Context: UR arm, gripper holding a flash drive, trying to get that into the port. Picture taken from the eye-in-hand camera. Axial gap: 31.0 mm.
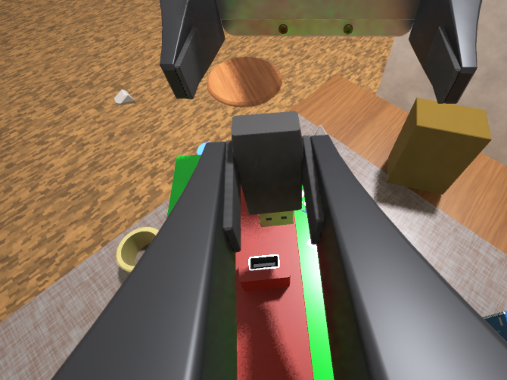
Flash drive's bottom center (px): [276, 220]
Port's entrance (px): [264, 262]
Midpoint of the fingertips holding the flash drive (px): [269, 154]
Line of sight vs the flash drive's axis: 28°
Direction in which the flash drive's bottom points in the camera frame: [0.01, 0.63, 0.78]
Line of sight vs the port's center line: 17°
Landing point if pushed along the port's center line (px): [278, 249]

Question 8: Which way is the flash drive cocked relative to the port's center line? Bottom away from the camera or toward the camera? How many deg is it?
Toward, 4°

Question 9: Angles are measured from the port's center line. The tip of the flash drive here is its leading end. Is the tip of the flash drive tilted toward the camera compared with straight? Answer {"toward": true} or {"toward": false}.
{"toward": true}

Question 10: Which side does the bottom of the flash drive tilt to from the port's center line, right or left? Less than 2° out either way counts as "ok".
ok

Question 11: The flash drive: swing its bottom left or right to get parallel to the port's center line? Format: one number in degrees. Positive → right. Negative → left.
-1

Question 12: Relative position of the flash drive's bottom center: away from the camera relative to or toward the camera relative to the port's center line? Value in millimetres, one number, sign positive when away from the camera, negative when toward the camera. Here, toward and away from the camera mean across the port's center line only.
5

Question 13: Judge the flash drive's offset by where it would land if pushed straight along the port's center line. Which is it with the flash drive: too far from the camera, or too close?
Too far from the camera, 5 mm.
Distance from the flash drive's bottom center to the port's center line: 9 mm
